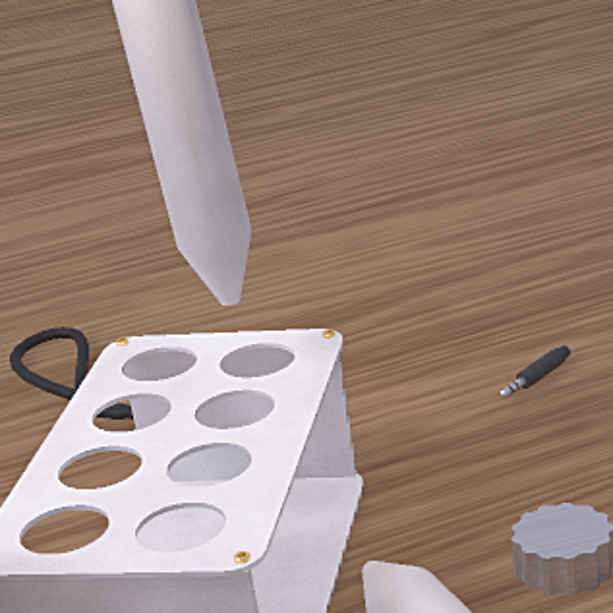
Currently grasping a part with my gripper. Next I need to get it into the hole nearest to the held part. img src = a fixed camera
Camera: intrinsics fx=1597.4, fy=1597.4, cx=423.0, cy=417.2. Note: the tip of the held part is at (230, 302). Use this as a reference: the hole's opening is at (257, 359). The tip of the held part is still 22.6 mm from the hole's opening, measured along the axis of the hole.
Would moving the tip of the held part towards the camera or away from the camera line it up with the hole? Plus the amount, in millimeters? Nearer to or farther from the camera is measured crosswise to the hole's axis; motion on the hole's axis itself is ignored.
Away, 0.7 mm

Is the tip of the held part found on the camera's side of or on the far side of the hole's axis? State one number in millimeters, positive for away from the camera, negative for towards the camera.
-0.7

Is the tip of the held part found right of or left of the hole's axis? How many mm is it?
Left, 5.4 mm

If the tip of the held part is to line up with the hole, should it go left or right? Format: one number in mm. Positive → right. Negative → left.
5.4

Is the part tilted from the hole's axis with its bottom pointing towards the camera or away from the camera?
Towards

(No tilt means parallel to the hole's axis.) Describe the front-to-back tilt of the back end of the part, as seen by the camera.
Leaning away from the camera

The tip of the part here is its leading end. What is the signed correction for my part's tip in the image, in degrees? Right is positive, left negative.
-4°

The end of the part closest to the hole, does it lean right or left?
It leans right.

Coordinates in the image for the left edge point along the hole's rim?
(219, 366)

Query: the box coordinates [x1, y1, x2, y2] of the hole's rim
[219, 342, 295, 377]

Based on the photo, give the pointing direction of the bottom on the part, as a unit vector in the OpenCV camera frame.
[0.19, 0.90, 0.39]

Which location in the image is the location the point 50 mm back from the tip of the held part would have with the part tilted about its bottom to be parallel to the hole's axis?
(205, 157)

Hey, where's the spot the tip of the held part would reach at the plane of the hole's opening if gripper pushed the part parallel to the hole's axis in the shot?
(241, 363)

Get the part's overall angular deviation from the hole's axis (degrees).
7°
